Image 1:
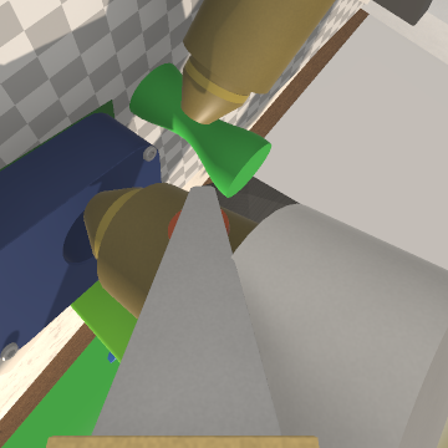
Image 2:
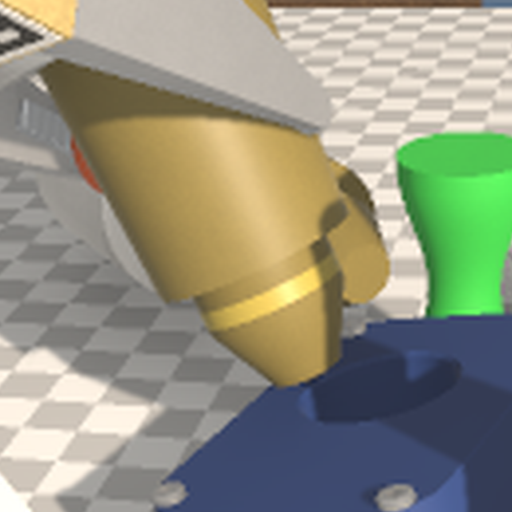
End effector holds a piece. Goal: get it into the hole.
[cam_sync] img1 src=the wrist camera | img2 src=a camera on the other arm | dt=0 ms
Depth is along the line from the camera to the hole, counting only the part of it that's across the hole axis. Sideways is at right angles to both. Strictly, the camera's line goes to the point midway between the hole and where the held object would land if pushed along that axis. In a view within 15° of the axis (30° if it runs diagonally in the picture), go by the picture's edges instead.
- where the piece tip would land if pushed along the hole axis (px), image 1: (93, 204)
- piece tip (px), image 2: (307, 370)
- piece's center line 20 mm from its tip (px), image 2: (260, 269)
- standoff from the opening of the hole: 3 mm
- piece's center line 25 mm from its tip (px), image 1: (151, 242)
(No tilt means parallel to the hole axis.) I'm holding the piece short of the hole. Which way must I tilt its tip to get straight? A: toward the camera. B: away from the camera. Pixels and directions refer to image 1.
A
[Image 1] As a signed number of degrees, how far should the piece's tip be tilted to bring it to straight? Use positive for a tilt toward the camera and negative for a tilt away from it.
+11°
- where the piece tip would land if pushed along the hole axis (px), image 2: (312, 387)
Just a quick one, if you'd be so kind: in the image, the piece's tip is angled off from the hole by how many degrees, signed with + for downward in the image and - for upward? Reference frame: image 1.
+5°
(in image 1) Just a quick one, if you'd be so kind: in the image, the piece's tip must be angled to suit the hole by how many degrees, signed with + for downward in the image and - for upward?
-5°
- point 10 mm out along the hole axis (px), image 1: (117, 245)
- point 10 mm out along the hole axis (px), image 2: (365, 332)
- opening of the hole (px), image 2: (379, 385)
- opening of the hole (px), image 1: (98, 228)
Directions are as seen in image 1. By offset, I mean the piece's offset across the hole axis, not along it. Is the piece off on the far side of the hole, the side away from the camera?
No
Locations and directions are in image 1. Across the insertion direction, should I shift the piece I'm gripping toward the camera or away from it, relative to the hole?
I should shift it away from the camera.
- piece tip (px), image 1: (99, 209)
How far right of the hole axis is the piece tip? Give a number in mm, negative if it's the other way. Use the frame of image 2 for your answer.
-11
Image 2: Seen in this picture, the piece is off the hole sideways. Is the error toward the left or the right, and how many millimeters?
Toward the left, 11 mm
